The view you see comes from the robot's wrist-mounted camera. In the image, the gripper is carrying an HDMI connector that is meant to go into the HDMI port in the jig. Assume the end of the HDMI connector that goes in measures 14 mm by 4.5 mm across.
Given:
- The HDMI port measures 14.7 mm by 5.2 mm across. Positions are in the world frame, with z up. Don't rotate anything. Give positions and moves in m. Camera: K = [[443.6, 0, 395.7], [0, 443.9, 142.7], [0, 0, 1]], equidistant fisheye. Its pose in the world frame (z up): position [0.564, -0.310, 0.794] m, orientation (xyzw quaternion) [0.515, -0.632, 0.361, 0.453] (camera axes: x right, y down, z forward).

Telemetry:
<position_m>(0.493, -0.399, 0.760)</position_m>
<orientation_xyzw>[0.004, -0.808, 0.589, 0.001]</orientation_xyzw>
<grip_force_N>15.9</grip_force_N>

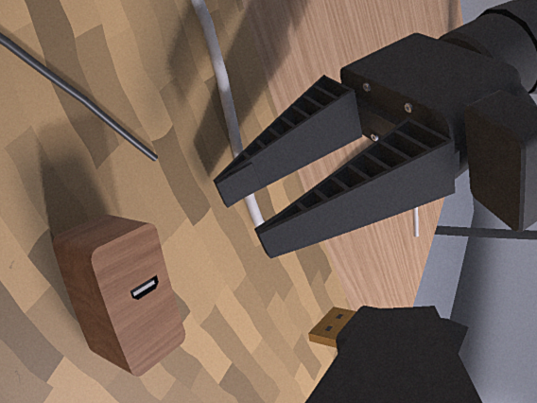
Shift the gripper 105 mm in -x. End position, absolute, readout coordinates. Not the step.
(0.388, -0.399, 0.760)

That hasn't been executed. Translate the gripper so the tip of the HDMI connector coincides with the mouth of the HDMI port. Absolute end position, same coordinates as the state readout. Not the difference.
(0.486, -0.402, 0.679)

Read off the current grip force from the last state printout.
15.9 N
